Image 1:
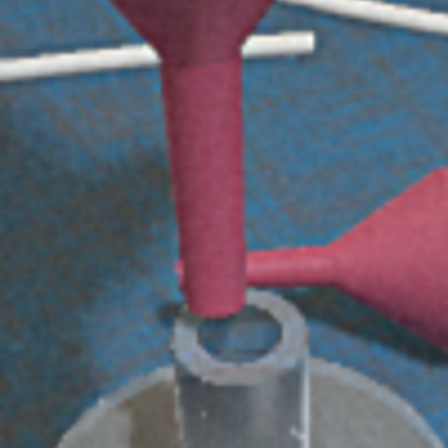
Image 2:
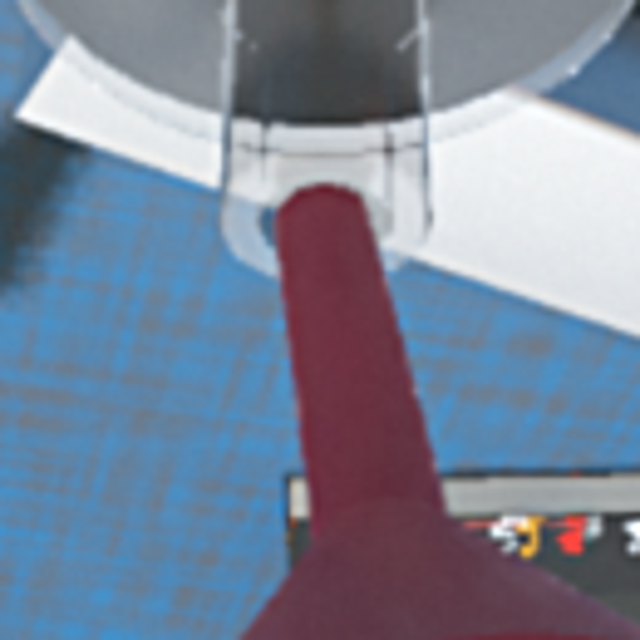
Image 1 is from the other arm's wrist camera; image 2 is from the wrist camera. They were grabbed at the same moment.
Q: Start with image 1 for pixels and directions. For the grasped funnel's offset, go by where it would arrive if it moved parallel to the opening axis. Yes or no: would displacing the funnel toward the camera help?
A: Yes
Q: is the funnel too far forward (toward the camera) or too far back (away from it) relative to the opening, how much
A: too far back, 3 mm
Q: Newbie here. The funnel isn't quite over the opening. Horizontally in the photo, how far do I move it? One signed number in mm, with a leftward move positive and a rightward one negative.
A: -2 mm
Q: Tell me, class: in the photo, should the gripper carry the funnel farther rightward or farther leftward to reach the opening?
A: It should carry it farther rightward.
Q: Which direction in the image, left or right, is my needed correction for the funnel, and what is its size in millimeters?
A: Right, 2 mm
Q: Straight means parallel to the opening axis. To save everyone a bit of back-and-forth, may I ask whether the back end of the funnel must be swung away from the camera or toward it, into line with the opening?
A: Toward
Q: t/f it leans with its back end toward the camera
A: false
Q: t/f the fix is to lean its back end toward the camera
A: true
